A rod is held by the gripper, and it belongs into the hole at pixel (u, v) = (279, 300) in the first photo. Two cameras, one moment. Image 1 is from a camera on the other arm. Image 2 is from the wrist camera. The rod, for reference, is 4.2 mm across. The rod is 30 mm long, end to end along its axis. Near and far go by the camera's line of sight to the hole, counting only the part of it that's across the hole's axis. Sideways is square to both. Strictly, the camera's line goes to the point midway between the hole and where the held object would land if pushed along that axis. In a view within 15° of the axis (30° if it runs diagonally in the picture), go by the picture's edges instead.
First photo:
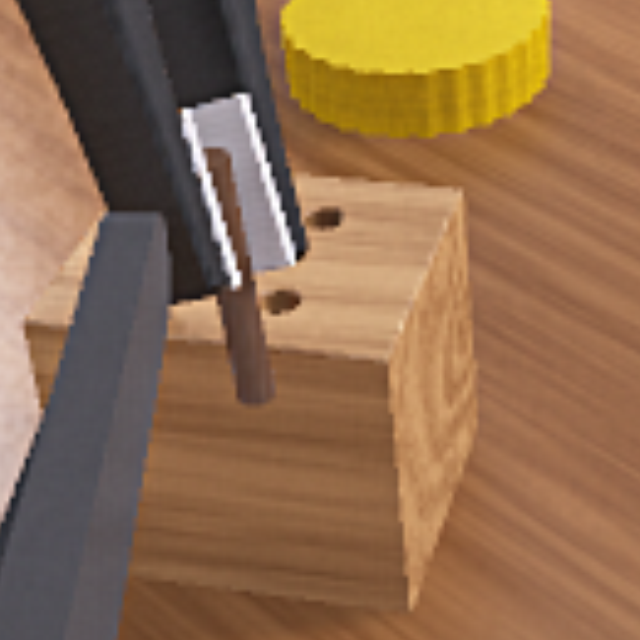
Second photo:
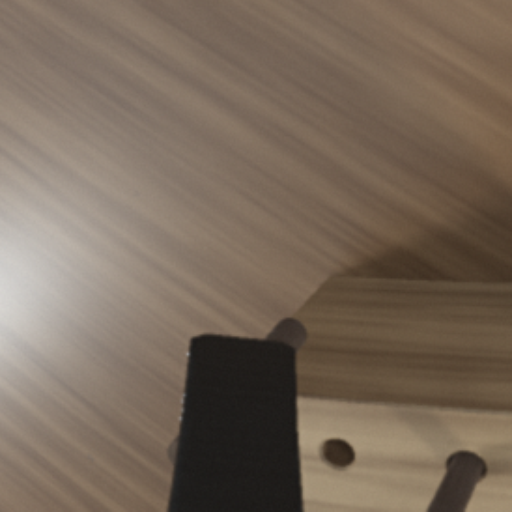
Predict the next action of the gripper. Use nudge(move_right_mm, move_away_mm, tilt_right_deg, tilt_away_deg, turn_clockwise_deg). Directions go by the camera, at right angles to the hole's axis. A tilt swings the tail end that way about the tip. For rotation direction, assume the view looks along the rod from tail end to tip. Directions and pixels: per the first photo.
nudge(3.8, 18.6, 3, -1, 0)
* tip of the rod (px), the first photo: (256, 394)
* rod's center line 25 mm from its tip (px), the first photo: (216, 197)
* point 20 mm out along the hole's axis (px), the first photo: (260, 152)
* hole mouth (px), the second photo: (337, 454)
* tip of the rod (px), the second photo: (291, 332)
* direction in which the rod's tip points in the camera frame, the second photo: [0.36, -0.15, 0.92]
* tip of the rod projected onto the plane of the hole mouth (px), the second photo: (296, 327)
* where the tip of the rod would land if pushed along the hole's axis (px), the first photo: (258, 404)

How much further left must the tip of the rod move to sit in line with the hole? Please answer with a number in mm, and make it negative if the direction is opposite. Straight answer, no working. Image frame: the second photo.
-14

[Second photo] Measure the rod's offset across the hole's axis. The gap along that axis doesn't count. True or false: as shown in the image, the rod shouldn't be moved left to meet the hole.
True

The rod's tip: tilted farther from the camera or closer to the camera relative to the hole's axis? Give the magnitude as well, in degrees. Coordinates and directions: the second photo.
farther, 2 degrees
